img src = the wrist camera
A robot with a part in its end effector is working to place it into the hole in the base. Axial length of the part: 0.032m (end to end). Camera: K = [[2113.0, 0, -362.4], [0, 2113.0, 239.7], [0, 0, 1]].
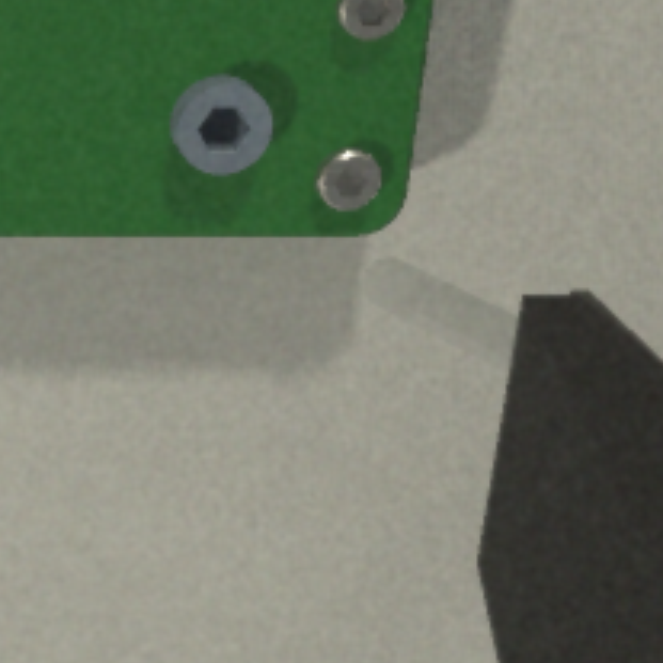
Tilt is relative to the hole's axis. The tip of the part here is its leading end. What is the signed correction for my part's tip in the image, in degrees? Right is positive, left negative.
22°

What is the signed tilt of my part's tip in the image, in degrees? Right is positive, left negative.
-22°

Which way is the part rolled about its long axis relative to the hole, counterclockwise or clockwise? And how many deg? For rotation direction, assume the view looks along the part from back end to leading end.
0°

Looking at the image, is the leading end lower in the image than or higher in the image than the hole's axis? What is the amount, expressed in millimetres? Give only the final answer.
Higher, 1.7 mm

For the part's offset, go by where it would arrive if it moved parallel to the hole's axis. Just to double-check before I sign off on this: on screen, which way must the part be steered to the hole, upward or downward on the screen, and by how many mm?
Downward, 1.7 mm

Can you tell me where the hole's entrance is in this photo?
(225, 129)

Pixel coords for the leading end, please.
(379, 278)

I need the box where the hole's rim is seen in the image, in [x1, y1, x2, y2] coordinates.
[200, 108, 249, 151]

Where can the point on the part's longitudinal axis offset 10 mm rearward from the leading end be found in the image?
(493, 335)

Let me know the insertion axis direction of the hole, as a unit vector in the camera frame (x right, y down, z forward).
[0.00, -0.36, 0.93]

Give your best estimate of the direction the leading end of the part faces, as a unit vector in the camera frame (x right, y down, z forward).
[-0.37, -0.32, 0.87]

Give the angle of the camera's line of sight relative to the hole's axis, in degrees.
24°

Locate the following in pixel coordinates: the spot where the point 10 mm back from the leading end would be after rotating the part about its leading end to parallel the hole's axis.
(434, 341)

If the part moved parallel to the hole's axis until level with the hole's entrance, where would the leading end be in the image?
(231, 109)

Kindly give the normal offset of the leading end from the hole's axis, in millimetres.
1.7 mm
